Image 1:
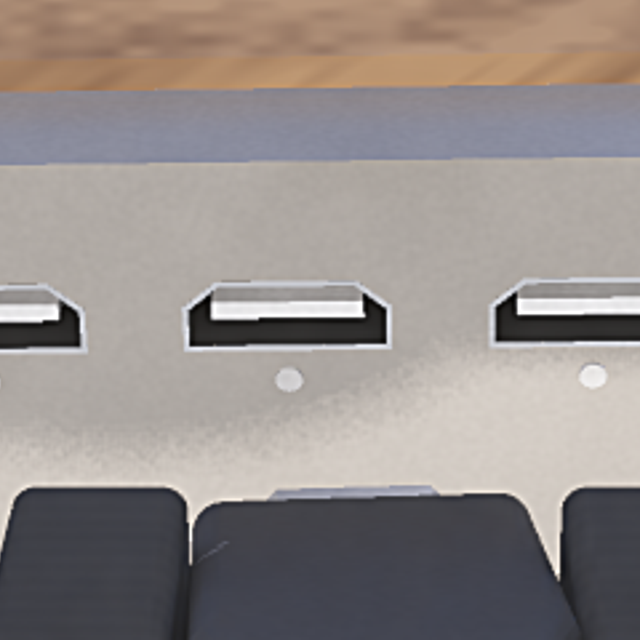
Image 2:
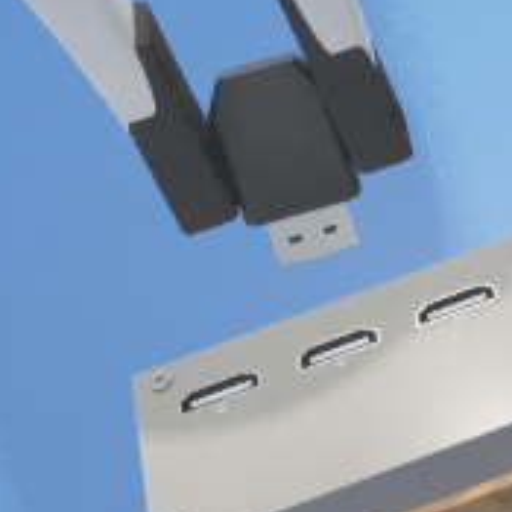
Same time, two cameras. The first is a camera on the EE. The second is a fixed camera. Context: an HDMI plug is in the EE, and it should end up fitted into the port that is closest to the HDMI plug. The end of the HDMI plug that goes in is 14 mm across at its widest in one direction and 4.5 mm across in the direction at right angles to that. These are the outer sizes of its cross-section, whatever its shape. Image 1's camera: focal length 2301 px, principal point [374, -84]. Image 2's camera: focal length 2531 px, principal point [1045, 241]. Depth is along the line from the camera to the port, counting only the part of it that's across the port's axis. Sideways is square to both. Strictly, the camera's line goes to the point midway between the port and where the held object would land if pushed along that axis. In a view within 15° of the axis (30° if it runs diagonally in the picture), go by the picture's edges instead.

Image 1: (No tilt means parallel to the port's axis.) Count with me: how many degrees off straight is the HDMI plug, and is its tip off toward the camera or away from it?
20 degrees, away from the camera.

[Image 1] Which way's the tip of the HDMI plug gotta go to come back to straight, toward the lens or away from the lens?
Toward

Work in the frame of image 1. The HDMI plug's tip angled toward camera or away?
away

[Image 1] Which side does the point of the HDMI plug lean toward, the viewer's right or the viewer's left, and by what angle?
The viewer's left, 3°

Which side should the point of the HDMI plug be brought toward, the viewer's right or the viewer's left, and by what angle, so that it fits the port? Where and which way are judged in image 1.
The viewer's right, 3°

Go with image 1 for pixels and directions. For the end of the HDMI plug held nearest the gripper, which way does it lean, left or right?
right

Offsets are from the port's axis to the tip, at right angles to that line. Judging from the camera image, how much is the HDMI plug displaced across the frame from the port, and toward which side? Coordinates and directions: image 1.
5 mm toward the right
